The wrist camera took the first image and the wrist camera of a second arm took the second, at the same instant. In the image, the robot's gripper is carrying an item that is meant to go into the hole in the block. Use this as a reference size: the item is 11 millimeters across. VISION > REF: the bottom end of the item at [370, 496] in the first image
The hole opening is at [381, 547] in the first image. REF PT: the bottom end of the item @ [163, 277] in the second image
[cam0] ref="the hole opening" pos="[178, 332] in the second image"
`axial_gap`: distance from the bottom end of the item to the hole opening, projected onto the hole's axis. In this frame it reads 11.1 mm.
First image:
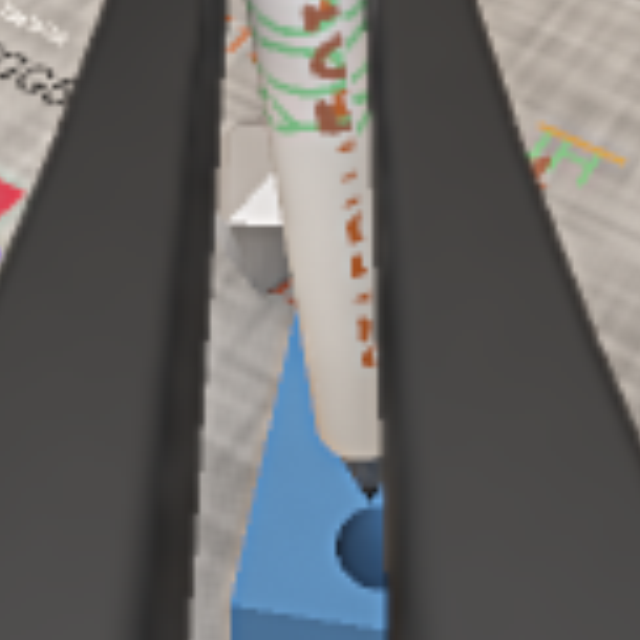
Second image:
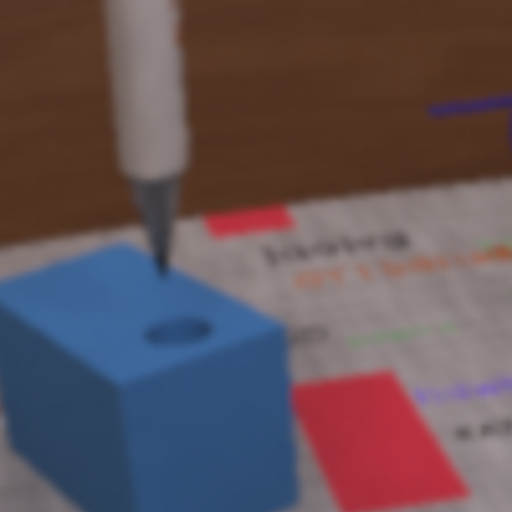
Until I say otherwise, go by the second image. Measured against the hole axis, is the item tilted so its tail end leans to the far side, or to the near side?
Near side
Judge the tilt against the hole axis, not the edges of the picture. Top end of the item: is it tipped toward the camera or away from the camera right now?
toward
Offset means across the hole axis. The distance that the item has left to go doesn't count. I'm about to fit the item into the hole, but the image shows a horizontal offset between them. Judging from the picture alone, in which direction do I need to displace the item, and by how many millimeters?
Right, 1.5 mm.
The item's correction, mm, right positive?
1.5 mm
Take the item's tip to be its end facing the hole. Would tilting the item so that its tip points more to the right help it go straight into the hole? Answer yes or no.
yes
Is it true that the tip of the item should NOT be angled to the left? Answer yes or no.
yes
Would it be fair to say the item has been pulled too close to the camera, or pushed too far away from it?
pulled
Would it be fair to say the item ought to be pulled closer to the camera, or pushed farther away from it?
pushed
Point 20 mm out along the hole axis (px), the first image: [387, 453]
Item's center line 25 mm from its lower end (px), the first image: [359, 405]
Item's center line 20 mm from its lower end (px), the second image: [155, 176]
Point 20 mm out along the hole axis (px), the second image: [165, 226]
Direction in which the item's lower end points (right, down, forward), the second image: [0.05, 0.73, 0.69]
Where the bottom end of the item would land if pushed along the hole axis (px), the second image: [170, 335]
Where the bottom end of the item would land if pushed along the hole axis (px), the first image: [367, 547]
